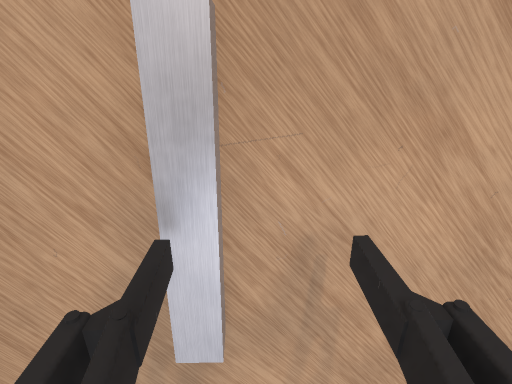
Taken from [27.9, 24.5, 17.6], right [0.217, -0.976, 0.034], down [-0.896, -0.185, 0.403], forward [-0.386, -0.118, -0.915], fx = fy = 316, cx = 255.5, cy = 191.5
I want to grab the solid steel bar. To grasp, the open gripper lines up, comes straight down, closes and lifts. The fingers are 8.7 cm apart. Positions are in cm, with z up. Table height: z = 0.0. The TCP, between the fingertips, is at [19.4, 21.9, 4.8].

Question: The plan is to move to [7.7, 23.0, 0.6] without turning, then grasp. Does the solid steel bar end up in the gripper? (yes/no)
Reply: no
